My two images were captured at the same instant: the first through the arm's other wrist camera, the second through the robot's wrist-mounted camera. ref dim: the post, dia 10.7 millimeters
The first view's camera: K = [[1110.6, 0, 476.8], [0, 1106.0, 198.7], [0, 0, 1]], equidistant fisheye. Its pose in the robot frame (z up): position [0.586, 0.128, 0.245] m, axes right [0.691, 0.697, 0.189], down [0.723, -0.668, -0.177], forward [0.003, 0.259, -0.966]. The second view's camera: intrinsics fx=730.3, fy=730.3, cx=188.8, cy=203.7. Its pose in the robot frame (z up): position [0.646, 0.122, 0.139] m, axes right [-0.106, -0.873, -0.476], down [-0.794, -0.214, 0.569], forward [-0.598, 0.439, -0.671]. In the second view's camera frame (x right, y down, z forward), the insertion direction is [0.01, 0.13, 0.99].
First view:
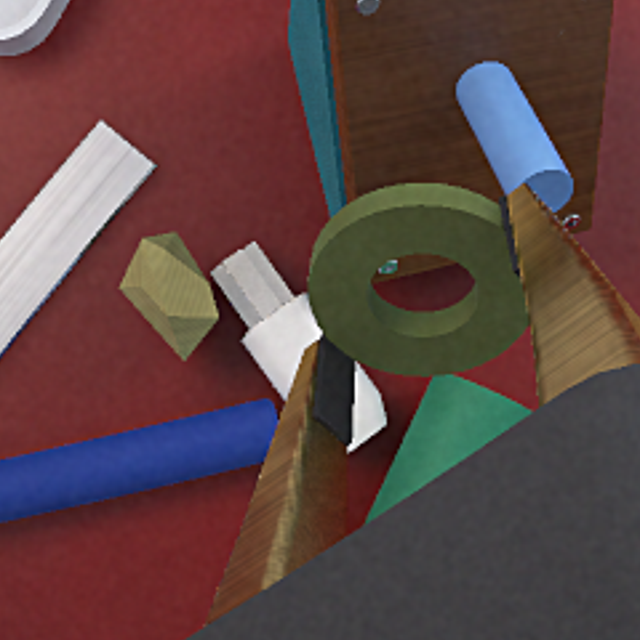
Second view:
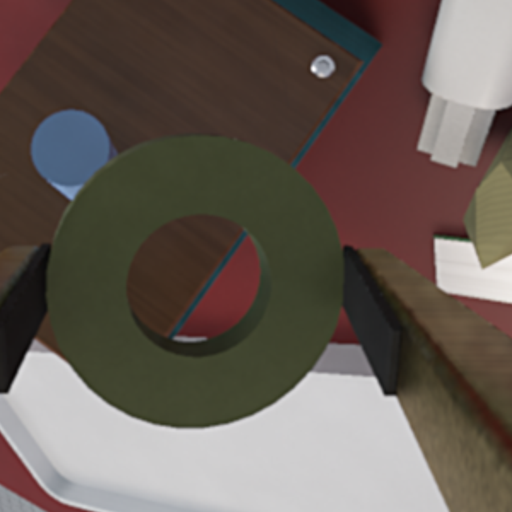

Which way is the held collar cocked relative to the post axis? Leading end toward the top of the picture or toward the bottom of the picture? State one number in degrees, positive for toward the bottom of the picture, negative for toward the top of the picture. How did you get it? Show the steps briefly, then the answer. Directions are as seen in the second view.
Leading end at (192, 274)
10 mm back along its center line: (206, 298)
If it were straight, that would be at (192, 271)
The difference has a component of 27.3 px toward the bottom of the picture
At about 9.89 px/mm, that's 27.3 / 9.89 = 2.8 mm
Its back end leans asin(2.8 / 10) = 16° that way, so its leading end points toward the top of the picture
=> -16
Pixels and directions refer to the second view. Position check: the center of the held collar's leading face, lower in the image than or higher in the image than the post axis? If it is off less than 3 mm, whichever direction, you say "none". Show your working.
Leading end at (192, 274), post at (70, 148)
Gap along the axis ≈ 13.9 mm
Pushed straight on, it lands at (193, 278)
Its miss has a component of 130.6 px toward the bottom of the picture
Scale that way ≈ 7.31 px/mm
Offset = 130.6 / 7.31 = 17.9 mm
=> lower
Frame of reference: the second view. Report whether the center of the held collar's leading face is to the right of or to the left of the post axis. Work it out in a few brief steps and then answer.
Leading end at (192, 274), post at (70, 148)
Gap along the axis ≈ 13.9 mm
Pushed straight on, it lands at (193, 278)
Its miss has a component of 124.2 px right
Scale that way ≈ 7.36 px/mm
Offset = 124.2 / 7.36 = 16.9 mm
=> right
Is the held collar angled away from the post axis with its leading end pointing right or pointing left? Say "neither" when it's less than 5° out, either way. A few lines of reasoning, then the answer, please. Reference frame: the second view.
Leading end at (192, 274)
10 mm back along its center line: (206, 298)
If it were straight, that would be at (192, 271)
The difference has a component of 14.6 px right
At about 9.83 px/mm, that's 14.6 / 9.83 = 1.5 mm
Its back end leans asin(1.5 / 10) = 9° that way, so its leading end points left
=> left
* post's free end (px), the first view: (543, 194)
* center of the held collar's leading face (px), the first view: (422, 272)
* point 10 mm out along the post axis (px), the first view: (565, 237)
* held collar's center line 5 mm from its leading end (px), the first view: (422, 295)
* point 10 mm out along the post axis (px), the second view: (56, 131)
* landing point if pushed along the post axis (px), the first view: (397, 208)
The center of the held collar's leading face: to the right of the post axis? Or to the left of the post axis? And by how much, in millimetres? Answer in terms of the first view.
21.6 mm left
